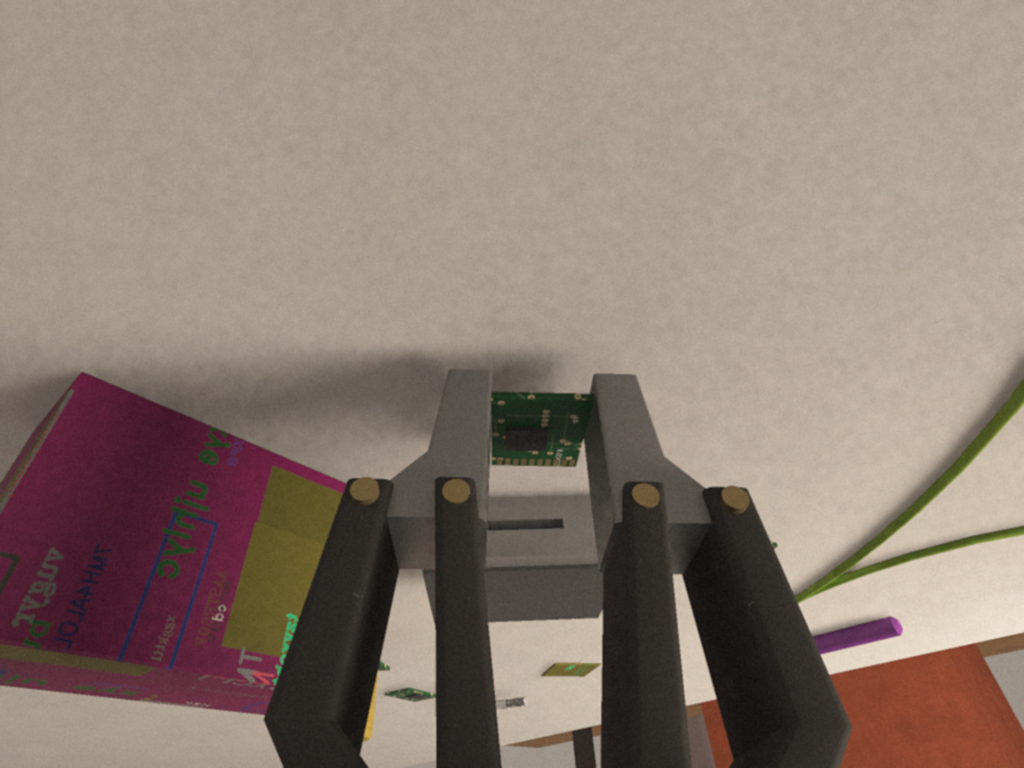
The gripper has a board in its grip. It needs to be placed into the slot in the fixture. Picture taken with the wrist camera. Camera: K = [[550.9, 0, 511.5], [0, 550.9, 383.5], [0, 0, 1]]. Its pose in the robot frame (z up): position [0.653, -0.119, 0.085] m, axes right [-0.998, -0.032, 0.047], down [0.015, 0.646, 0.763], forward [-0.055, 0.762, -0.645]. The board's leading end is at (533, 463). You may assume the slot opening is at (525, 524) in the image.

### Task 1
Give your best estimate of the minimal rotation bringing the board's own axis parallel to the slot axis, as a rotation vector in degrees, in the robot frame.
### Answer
[5, 0, -1]

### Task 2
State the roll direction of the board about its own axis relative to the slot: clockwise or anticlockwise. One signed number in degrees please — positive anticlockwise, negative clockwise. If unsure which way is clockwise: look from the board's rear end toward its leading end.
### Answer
-3

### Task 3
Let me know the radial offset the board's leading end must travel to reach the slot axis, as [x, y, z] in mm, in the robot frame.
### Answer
[0.3, 0.0, -0.2]

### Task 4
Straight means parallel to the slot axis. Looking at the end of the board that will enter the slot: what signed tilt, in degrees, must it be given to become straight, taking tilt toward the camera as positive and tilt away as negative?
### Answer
5°

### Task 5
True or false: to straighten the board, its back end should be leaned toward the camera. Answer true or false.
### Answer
false

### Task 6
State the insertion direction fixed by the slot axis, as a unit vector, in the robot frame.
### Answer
[0.00, 1.00, 0.00]

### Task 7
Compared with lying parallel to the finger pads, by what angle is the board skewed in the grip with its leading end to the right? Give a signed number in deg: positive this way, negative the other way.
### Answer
0

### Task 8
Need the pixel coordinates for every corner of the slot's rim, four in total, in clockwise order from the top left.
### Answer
(487, 520), (562, 518), (564, 528), (487, 530)

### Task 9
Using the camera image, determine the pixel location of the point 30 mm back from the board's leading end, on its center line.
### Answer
(542, 397)

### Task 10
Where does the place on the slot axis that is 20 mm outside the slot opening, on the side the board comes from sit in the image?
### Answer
(529, 491)

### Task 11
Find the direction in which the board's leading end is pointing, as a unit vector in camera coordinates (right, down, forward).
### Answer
[-0.03, 0.58, 0.82]

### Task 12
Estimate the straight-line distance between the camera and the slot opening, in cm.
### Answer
17.1 cm

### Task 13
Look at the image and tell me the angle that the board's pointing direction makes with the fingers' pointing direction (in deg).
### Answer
81 degrees

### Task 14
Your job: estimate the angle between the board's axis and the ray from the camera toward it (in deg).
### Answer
27 degrees

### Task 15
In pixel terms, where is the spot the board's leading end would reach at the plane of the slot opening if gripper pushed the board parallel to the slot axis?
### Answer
(526, 525)
